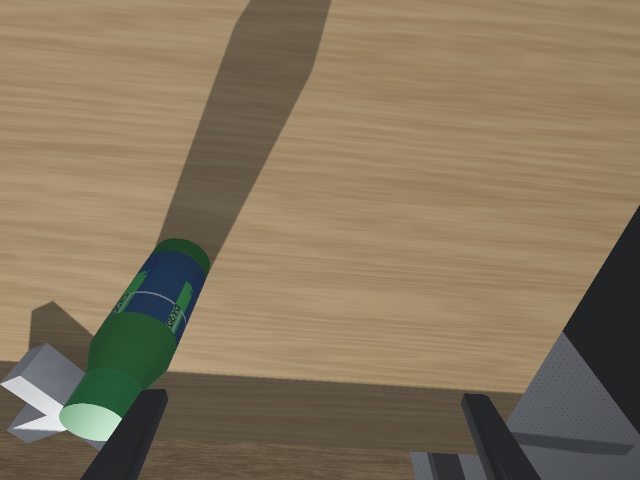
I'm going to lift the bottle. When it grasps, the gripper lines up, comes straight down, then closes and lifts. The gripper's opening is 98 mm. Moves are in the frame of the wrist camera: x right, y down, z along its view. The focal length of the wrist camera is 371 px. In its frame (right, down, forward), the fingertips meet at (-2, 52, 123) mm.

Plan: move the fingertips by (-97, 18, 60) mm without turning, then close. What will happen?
It's held firmly, and lifts cleanly.

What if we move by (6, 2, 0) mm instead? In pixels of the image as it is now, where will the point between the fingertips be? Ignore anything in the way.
(333, 402)

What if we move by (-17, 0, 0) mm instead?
(263, 395)

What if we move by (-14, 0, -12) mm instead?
(269, 412)

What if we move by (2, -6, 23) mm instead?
(319, 354)

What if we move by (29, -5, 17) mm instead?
(391, 365)

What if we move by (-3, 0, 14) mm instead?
(308, 380)

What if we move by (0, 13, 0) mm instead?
(315, 435)

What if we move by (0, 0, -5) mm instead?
(314, 401)
